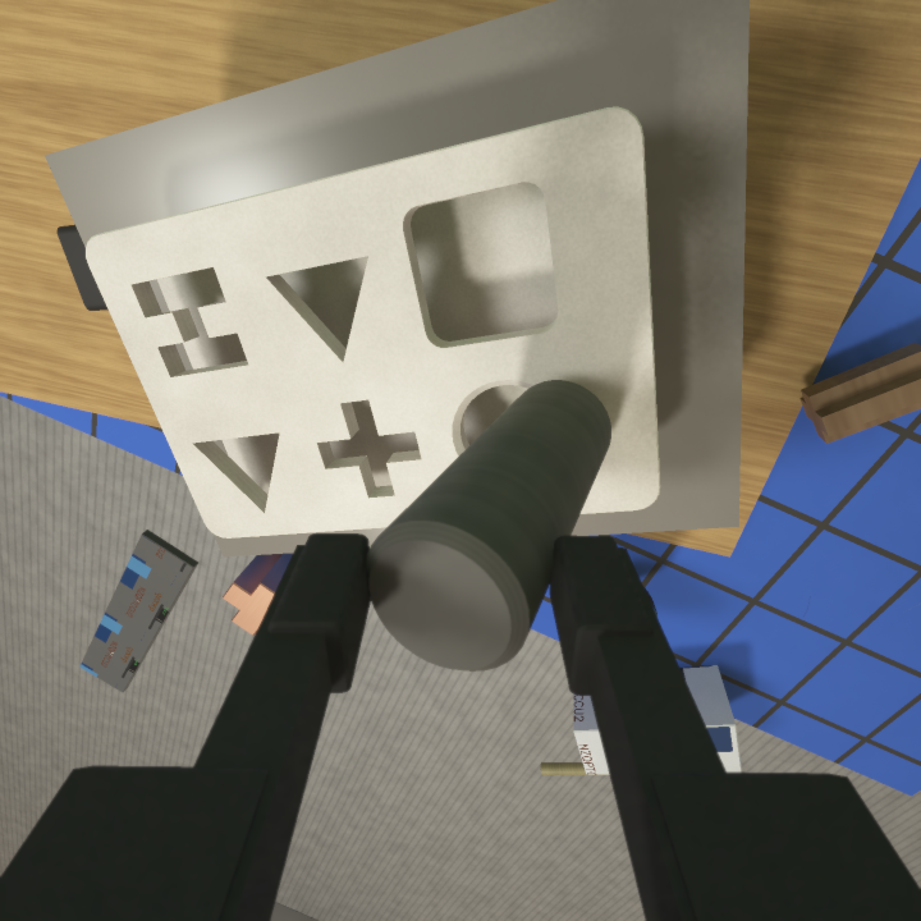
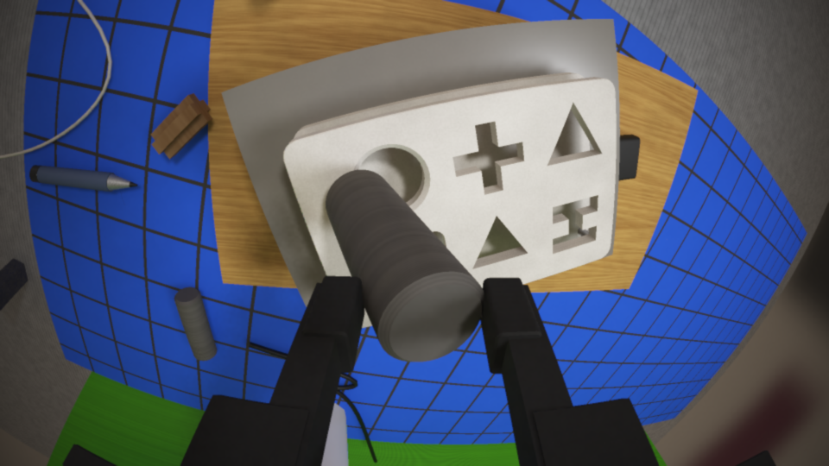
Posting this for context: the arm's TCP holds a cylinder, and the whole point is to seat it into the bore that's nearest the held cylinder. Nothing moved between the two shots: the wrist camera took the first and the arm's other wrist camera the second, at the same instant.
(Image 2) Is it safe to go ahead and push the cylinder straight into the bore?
Not yet. Swing the cylinder's back end 12° to the left, pivoting on its tip. Move the cylinder 14 mm to the right and 4 mm nearer to the camera. Then slide it straight in.
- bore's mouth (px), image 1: [508, 436]
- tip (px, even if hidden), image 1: [560, 427]
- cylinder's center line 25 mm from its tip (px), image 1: [534, 465]
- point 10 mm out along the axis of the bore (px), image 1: [504, 451]
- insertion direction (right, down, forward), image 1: [0.18, -0.43, 0.88]
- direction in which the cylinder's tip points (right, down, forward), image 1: [0.39, -0.40, 0.83]
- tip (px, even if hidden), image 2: [358, 200]
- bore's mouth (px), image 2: [391, 182]
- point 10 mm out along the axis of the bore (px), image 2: [393, 191]
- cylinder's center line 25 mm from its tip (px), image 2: [374, 227]
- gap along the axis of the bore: 4 mm
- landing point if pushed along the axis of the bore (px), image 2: [357, 196]
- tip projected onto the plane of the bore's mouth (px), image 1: [560, 422]
